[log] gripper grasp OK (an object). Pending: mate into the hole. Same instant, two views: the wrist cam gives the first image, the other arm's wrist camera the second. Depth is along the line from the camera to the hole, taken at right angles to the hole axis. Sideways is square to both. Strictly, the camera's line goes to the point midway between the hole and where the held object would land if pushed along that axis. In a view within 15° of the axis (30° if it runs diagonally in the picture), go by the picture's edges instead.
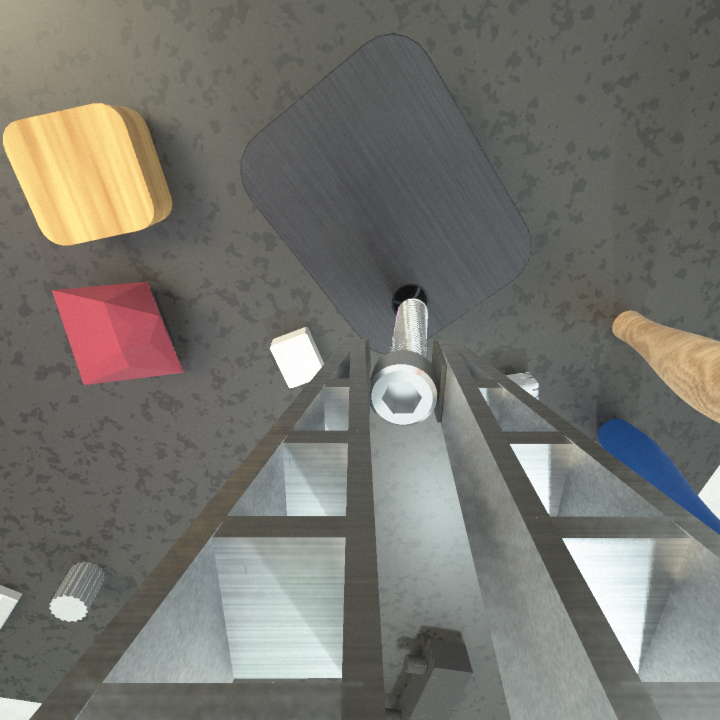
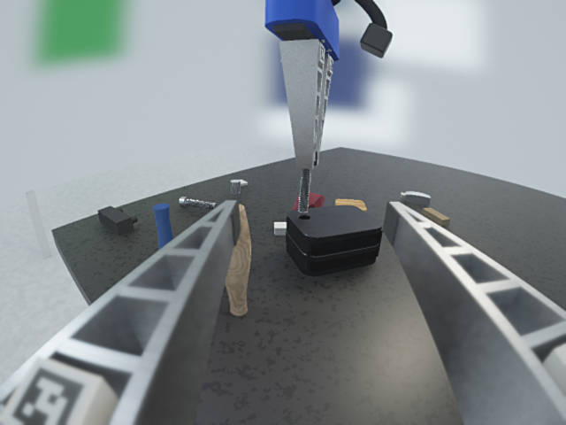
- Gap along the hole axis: 5.2 mm
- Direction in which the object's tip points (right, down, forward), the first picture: [0.14, -0.40, 0.90]
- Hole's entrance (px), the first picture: (410, 302)
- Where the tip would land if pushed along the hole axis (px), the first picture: (410, 307)
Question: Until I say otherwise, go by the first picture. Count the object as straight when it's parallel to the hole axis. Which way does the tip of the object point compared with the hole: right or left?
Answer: Right
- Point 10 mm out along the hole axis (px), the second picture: (304, 207)
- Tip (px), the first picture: (412, 312)
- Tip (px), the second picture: (302, 212)
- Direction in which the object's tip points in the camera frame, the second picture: [-0.08, 0.98, 0.19]
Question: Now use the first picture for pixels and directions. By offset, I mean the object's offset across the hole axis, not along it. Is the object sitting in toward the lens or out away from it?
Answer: out
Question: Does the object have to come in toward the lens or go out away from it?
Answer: in
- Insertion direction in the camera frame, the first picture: [-0.06, -0.40, 0.92]
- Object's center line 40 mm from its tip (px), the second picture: (306, 171)
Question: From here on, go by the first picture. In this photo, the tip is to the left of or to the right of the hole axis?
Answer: Left
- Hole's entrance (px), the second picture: (304, 217)
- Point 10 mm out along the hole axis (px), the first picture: (415, 311)
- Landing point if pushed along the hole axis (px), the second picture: (302, 216)
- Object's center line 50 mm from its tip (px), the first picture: (404, 379)
